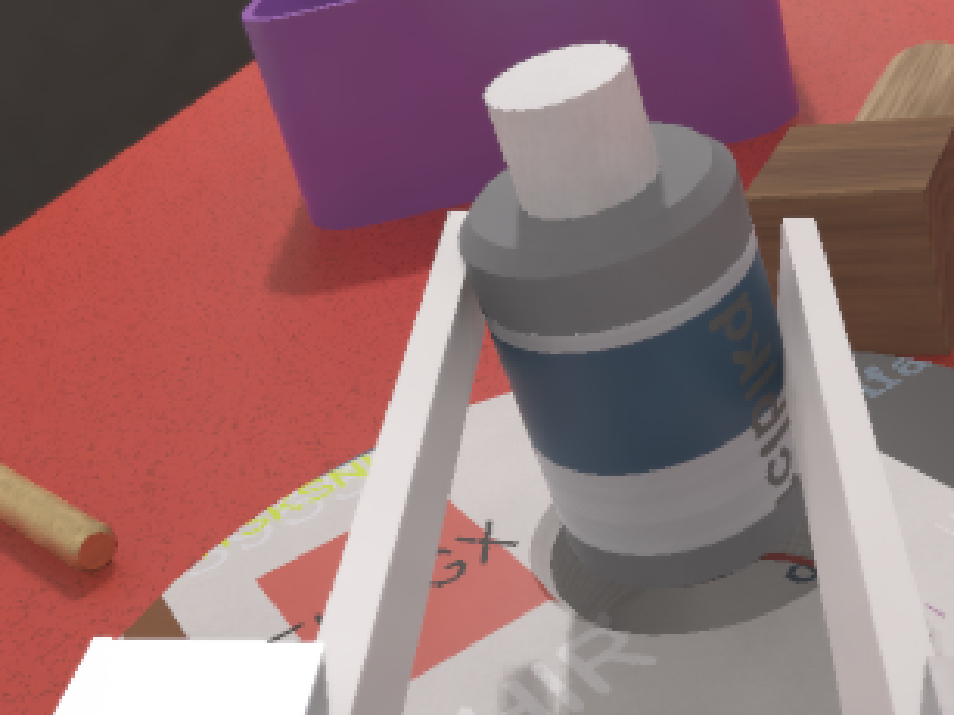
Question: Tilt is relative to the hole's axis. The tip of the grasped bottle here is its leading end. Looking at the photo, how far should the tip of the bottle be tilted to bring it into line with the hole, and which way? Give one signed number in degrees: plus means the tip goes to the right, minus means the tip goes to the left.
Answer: -3°
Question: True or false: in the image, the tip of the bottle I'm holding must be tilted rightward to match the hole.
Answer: False
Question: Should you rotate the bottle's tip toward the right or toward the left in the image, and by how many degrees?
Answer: Toward the left, 3°
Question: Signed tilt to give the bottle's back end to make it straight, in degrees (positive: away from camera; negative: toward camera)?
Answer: +4°
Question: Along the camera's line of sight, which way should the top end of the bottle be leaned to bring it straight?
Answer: Away from the camera
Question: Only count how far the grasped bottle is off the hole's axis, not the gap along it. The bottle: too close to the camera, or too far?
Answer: Too close
